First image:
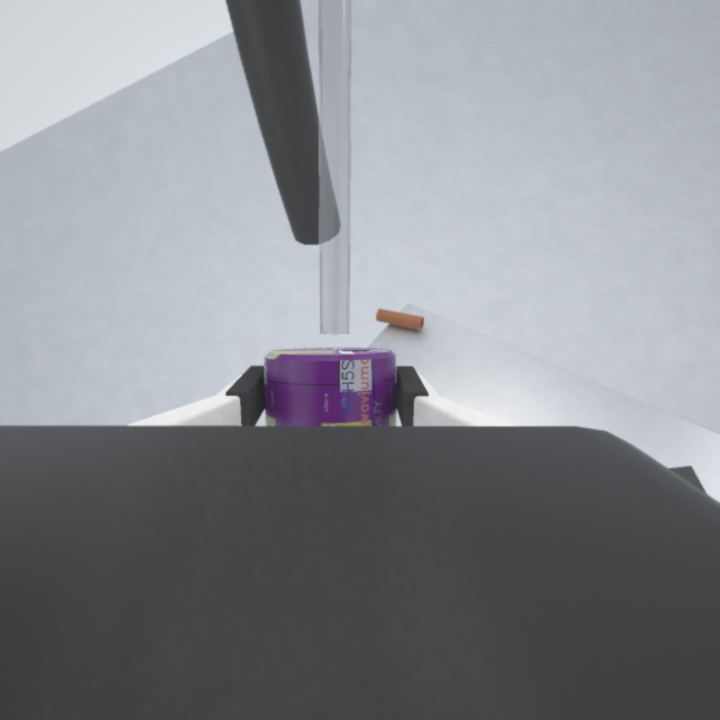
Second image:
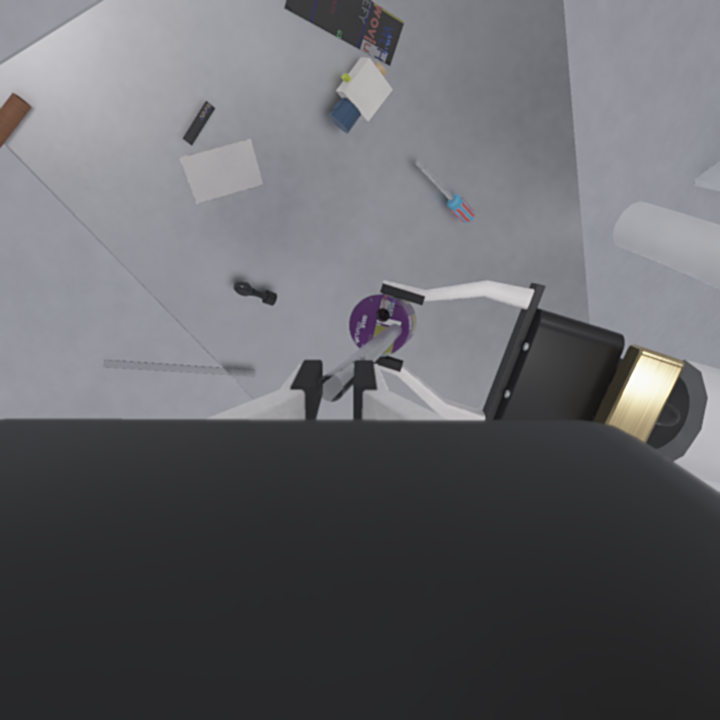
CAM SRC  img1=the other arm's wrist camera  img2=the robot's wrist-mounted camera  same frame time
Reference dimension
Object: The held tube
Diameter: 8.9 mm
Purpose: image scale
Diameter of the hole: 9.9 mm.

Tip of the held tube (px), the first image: (334, 333)
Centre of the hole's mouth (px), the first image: (355, 350)
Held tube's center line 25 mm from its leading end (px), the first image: (334, 246)
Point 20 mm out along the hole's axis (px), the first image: (355, 288)
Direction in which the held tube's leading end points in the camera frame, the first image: [-0.01, 0.99, 0.14]
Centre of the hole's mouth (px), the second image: (382, 315)
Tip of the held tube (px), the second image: (394, 330)
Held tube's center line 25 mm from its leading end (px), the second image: (389, 334)
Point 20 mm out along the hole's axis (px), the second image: (376, 317)
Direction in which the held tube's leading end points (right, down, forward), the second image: [0.20, -0.17, 0.97]
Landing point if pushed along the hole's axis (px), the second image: (396, 329)
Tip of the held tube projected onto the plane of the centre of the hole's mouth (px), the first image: (335, 353)

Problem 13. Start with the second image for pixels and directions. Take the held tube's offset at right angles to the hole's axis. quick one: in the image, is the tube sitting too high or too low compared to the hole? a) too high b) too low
b

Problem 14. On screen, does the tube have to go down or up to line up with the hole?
Up

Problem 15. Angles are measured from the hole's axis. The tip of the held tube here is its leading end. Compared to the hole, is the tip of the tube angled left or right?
Left.

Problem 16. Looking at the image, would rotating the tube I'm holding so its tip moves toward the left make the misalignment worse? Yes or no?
Yes

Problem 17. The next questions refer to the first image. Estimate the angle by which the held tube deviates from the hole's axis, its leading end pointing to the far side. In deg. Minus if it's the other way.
+3

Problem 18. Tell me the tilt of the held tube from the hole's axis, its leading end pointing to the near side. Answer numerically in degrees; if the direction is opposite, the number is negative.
-3
